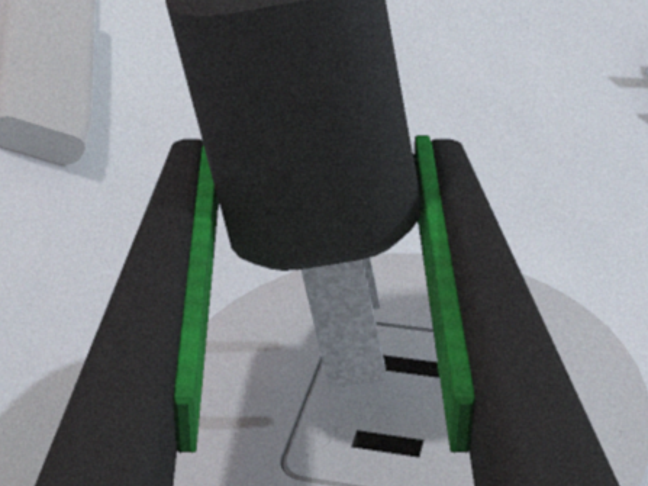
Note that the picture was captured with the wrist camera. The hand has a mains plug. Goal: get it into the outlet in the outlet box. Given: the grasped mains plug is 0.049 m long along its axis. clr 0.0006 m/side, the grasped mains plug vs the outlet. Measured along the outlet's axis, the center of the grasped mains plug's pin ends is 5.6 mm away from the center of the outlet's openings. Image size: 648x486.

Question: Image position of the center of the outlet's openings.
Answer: (399, 403)

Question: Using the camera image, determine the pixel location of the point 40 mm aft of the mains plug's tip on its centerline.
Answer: (285, 24)

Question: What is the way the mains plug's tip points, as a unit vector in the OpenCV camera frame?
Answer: [0.19, 0.86, 0.47]

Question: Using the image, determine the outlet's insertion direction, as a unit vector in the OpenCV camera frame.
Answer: [0.07, 0.86, 0.51]

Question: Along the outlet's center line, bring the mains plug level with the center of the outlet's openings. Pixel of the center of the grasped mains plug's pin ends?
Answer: (358, 382)

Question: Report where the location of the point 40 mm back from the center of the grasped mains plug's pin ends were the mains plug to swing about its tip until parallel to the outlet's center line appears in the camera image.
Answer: (336, 24)

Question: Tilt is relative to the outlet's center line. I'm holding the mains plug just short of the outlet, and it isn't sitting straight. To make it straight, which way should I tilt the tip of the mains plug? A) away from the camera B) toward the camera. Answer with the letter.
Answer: A

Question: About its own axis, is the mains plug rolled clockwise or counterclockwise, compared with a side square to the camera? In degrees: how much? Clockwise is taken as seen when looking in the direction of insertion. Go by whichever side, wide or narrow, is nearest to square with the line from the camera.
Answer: clockwise, 6°

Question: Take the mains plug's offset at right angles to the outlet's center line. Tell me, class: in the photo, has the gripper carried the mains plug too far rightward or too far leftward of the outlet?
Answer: It has carried it too far leftward.

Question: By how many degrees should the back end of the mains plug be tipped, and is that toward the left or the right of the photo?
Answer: 7°, toward the right.

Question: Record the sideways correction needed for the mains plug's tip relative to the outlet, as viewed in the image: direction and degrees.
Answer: Left, 7°

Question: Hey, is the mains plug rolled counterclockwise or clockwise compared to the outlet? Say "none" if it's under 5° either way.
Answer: counterclockwise

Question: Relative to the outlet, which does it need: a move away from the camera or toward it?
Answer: toward
